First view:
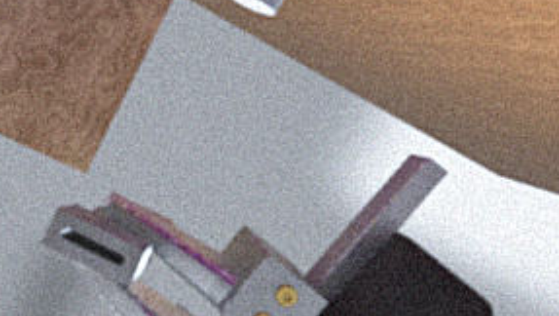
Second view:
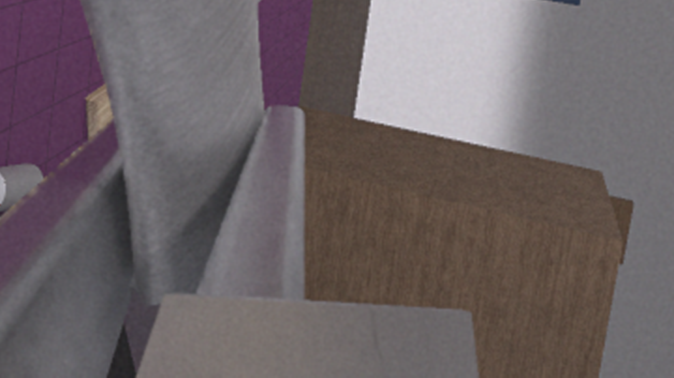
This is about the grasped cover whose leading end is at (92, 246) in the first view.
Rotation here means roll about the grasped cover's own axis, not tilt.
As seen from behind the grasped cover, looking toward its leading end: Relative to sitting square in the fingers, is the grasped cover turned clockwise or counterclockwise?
Clockwise
